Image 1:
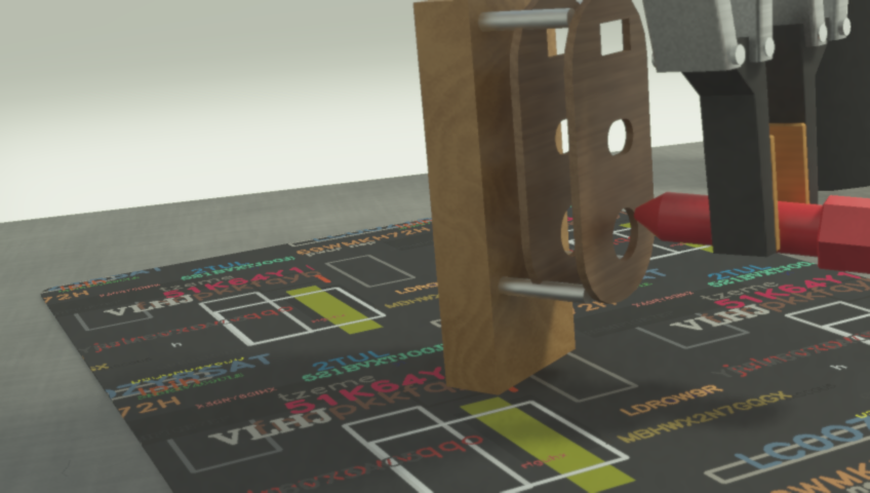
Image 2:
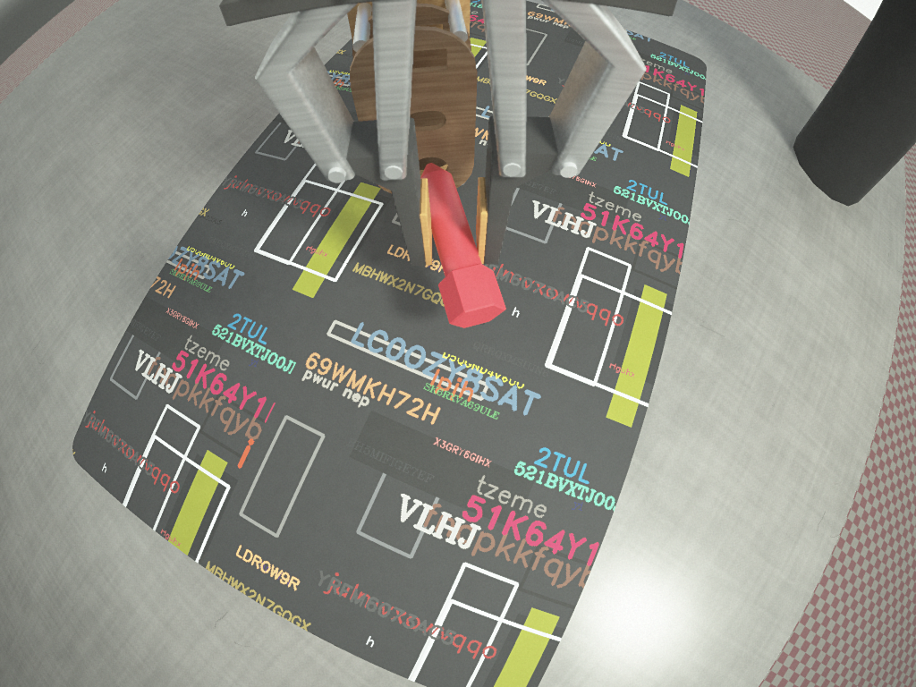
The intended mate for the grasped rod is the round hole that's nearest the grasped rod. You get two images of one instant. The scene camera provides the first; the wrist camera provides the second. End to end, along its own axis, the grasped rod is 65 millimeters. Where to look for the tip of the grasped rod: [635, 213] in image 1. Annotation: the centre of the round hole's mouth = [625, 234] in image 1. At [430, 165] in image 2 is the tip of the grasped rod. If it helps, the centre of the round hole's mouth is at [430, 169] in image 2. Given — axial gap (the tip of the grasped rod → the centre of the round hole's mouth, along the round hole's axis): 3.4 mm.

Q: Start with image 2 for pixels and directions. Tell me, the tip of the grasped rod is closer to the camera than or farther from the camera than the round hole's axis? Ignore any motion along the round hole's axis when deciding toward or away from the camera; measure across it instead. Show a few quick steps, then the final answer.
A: Image 2: tip at [430, 165], round hole at [430, 169]
Image 1: tip at [635, 213], round hole at [625, 234]
Let g be the gap along the axis, d the offset away from image 2's camera, and s the offset to the right in image 2
s ≈ 0.1 mm
In image 2 it looks -1.5 mm out along the axis: 0.74 g + 0.67 d = -1.5
In image 1 it looks -5.9 mm across the axis (down is positive): 0.96 d - 0.27 s = -5.9
Solving: g = 3.5 mm, d = -6.1 mm
So: closer

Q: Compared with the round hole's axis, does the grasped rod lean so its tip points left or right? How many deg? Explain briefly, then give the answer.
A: Tip at [430, 165]
50 mm back along its center line: [465, 277]
If it were straight, that would be at [439, 276]
The difference has a component of 26.1 px right
At about 2.96 px/mm, that's 26.1 / 2.96 = 8.8 mm
Its tail end leans asin(8.8 / 50) = 10° that way, so its tip points left
So: left, 10°

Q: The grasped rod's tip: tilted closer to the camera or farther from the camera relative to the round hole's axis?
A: closer
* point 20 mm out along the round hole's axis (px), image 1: [693, 239]
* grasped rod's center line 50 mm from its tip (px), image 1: [824, 231]
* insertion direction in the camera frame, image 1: [-0.81, -0.07, 0.59]
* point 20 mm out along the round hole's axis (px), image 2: [433, 208]
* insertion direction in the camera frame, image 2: [-0.10, -0.94, 0.34]
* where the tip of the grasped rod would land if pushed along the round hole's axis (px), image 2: [429, 159]
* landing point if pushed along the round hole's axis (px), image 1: [624, 212]

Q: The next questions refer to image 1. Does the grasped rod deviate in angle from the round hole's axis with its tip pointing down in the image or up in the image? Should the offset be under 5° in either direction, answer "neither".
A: neither

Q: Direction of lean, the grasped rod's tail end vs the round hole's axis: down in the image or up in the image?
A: down

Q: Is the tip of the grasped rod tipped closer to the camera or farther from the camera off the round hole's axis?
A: closer

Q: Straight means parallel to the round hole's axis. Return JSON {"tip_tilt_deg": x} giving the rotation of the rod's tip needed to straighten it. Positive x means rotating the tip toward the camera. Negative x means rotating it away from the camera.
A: {"tip_tilt_deg": -11}
